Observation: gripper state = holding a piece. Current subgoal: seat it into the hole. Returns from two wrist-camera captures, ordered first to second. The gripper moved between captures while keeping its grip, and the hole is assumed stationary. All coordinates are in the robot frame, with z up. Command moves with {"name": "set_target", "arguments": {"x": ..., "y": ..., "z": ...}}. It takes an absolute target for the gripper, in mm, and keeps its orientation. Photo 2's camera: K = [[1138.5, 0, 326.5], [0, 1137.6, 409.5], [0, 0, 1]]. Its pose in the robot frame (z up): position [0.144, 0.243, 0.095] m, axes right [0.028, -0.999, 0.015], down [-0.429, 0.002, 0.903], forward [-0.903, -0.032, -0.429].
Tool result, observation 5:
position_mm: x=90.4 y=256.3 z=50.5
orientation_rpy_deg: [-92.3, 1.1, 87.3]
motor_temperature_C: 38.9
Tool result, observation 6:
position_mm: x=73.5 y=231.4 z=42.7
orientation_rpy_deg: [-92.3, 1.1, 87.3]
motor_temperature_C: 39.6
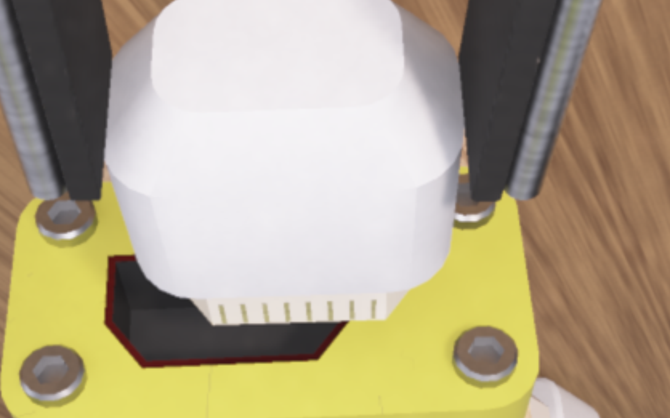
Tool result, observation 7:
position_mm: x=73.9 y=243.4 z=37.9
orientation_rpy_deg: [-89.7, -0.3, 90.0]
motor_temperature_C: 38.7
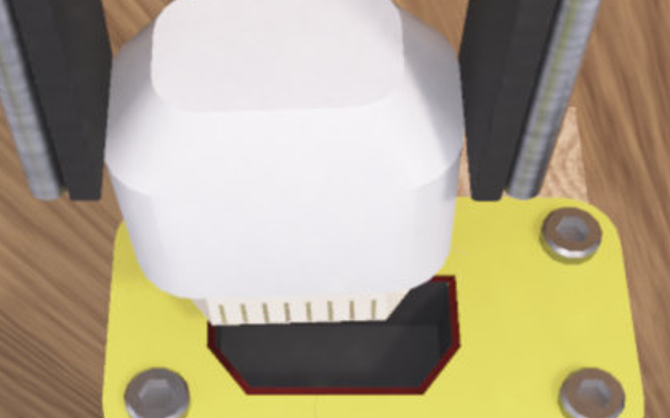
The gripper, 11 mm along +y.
{"name": "set_target", "arguments": {"x": 73.9, "y": 254.4, "z": 37.9}}
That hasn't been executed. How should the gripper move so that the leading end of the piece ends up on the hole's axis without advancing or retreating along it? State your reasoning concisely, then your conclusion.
Now at x=73.9 y=243.4 z=37.9
Move by x=0.0 y=-3.6 z=3.3
x: 73.9 + 0.0 = 73.9
y: 243.4 - 3.6 = 239.8
z: 37.9 + 3.3 = 41.2
So: {"name": "set_target", "arguments": {"x": 73.9, "y": 239.8, "z": 41.2}}
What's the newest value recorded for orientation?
[-89.7, -0.3, 90.0]
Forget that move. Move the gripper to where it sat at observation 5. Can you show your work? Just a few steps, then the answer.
Now at x=73.9 y=243.4 z=37.9
Move by x=16.5 y=12.9 z=12.6
x: 73.9 + 16.5 = 90.4
y: 243.4 + 12.9 = 256.3
z: 37.9 + 12.6 = 50.5
So: {"name": "set_target", "arguments": {"x": 90.4, "y": 256.3, "z": 50.5}}
